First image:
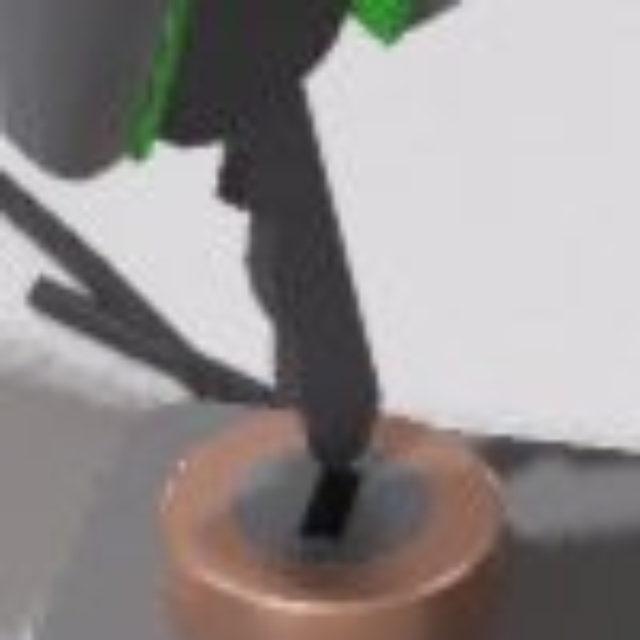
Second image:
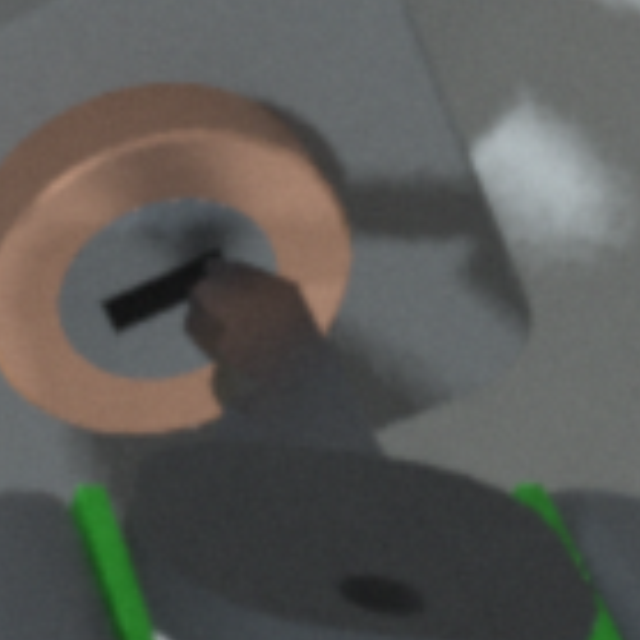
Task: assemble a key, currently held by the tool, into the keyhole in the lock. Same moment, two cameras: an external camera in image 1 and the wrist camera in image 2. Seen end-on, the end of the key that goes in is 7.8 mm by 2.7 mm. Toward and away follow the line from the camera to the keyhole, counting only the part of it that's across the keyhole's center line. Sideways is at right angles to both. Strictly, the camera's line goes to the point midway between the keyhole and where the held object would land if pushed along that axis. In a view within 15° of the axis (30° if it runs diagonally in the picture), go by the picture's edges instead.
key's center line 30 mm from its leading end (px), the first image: [245, 92]
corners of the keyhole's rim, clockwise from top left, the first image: [323, 465], [365, 470], [340, 541], [297, 536]
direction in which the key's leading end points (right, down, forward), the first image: [0.20, 0.88, 0.44]
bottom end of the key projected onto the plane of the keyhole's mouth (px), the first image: [338, 475]
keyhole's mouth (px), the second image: [166, 291]
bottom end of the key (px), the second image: [219, 278]
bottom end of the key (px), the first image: [338, 457]
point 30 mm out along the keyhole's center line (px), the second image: [310, 561]
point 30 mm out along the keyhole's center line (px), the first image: [326, 127]
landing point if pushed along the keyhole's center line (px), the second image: [212, 267]
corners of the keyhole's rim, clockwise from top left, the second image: [98, 301], [219, 246], [235, 280], [115, 334]

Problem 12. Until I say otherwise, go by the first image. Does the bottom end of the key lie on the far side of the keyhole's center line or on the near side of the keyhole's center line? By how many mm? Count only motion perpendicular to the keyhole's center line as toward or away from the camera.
far side, 3.1 mm
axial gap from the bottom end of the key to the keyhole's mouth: 1.5 mm
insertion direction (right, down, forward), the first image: [0.01, 0.90, 0.44]

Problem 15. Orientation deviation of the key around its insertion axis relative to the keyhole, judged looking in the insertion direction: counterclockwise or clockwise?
clockwise

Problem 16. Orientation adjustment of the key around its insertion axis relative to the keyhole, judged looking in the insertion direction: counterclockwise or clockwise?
counterclockwise
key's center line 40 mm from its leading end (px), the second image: [348, 573]
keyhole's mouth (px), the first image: [331, 503]

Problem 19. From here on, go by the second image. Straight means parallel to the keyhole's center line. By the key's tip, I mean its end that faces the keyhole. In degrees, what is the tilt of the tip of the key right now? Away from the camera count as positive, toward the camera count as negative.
+11°

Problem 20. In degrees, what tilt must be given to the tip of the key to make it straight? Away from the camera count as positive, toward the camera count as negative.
-11°
